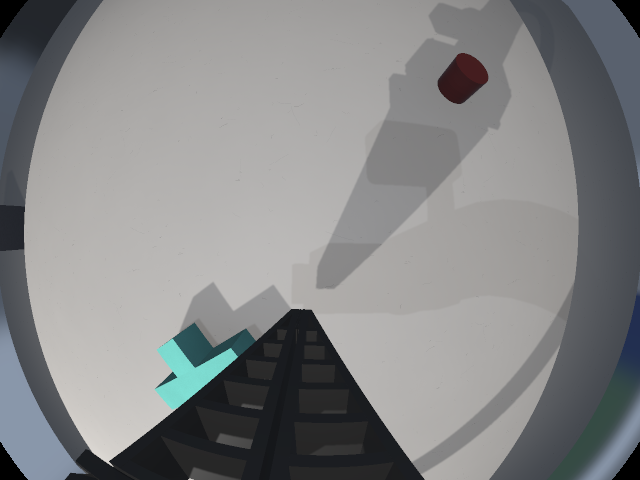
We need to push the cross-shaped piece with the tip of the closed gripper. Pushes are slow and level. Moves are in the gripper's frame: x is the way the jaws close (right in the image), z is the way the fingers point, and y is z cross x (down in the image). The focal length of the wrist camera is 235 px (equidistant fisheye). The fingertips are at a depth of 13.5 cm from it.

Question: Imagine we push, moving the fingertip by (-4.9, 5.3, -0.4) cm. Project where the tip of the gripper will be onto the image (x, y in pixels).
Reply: (232, 381)

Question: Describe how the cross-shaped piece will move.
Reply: It slides, and turns clockwise by about 20° (seen from above).
